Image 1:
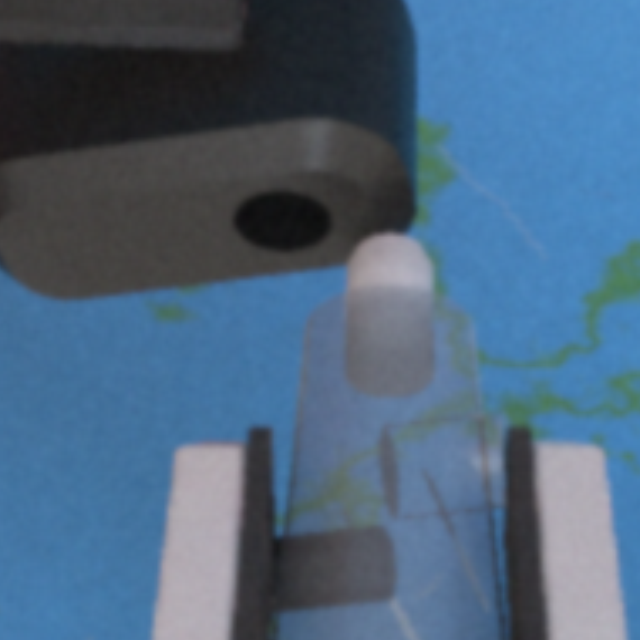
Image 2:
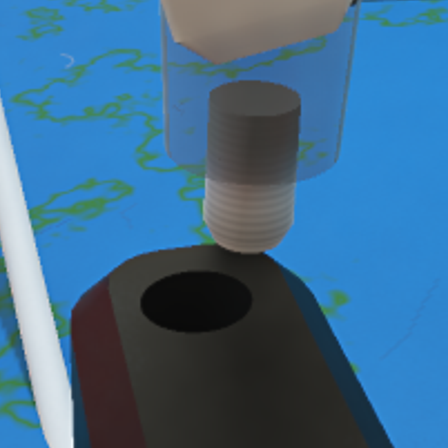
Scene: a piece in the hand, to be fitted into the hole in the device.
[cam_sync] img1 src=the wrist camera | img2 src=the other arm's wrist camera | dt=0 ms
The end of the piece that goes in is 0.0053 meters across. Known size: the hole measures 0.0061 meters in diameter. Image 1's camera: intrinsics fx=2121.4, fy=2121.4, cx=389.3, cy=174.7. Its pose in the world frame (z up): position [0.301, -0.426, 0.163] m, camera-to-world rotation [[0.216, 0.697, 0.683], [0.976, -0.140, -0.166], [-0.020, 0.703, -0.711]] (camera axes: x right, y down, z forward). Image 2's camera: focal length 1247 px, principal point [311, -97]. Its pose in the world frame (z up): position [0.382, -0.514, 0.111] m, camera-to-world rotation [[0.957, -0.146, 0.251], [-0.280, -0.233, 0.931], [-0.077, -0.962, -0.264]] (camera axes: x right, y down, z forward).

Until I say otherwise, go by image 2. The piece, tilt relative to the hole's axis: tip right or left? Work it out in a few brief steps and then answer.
Tip at [247, 235]
10 mm back along its center line: [256, 77]
If it were straight, that would be at [249, 78]
The difference has a component of 6.9 px right
At about 17.38 px/mm, that's 6.9 / 17.38 = 0.4 mm
Its back end leans asin(0.4 / 10) = 2° that way, so its tip points left
So: left
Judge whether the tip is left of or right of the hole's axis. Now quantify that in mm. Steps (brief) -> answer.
Tip at [247, 235], hole at [196, 300]
Gap along the axis ≈ 0.2 mm
Pushed straight in, it lands at [247, 238]
Its miss has a component of 50.9 px right
Scale that way ≈ 17.6 px/mm
Offset = 50.9 / 17.6 = 2.9 mm
So: right, 2.9 mm
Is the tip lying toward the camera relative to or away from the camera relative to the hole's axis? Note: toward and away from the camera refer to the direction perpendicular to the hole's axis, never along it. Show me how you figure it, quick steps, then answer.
Image 2: tip at [247, 235], hole at [196, 300]
Image 1: tip at [389, 254], hole at [282, 221]
Let g be the gap along the axis, d the offset away from image 2's camera, and s the offset to the right in image 2
s ≈ 2.9 mm
In image 2 it looks 3.6 mm out along the axis: 0.85 g + 0.53 d - 0.01 s = 3.6
In image 1 it looks 6.7 mm across the axis (right is positive): 1.0 d + 0.07 s = 6.7
Solving: g = 0.2 mm, d = 6.5 mm
So: away
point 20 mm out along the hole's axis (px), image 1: [267, 506]
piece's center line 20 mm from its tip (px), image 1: [389, 544]
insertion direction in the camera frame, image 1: [0.01, -0.77, 0.64]
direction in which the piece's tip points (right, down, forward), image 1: [0.00, -0.80, 0.61]
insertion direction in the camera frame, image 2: [-0.02, 0.97, 0.25]
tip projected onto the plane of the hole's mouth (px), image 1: [389, 251]
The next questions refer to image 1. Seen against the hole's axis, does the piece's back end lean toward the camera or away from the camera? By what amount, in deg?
away, 2°
